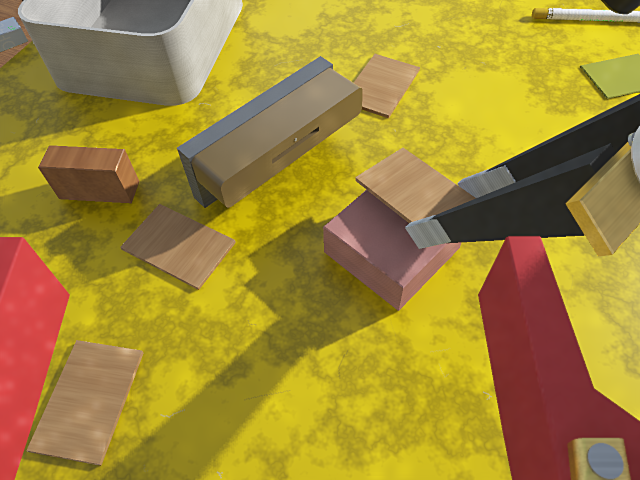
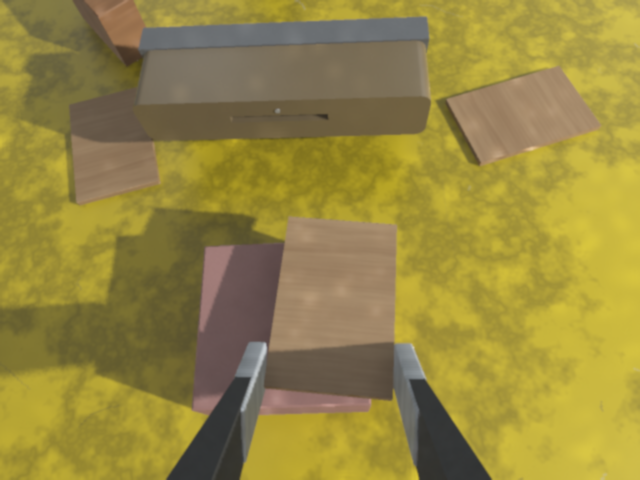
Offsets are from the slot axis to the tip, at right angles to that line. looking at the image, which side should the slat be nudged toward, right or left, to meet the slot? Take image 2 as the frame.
left
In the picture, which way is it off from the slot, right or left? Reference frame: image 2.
right
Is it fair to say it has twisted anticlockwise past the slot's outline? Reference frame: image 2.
No
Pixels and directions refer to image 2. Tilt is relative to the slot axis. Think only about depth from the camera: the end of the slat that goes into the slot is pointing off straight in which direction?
Away from the camera
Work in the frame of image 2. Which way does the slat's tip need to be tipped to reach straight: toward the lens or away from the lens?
Toward the lens, by 4.6°.
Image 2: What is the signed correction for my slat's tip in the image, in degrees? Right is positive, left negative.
-4.9°
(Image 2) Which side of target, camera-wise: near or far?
Near.
